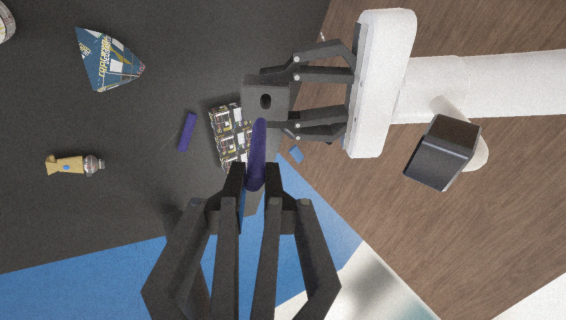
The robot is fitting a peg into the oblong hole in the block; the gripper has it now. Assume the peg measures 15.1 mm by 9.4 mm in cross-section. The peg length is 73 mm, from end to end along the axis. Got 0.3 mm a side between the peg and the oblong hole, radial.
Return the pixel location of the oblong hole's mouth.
(265, 101)

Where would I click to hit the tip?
(259, 124)

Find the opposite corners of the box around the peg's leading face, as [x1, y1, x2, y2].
[253, 118, 265, 130]

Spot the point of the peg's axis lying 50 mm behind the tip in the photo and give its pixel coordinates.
(256, 160)

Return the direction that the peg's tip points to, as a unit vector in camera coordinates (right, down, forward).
[-0.05, -0.63, 0.78]

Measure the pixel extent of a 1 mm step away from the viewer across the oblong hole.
1.0

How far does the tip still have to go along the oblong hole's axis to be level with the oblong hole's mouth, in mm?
24.4 mm

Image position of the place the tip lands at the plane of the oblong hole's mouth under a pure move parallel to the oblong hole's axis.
(260, 111)

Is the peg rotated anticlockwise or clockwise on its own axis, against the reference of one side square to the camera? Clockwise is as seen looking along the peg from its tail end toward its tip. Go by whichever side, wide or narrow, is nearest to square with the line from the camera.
clockwise

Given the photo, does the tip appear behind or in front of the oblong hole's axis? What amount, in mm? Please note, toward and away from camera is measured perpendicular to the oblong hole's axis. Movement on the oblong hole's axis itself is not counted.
behind, 10.4 mm

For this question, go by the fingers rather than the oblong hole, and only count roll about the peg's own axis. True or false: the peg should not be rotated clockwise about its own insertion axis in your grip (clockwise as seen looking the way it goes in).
True

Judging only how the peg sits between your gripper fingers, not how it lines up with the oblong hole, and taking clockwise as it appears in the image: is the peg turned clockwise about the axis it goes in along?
Yes

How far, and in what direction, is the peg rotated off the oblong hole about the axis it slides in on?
29 degrees clockwise

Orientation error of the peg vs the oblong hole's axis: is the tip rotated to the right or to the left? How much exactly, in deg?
0°

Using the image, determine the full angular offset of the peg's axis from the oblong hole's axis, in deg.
0°
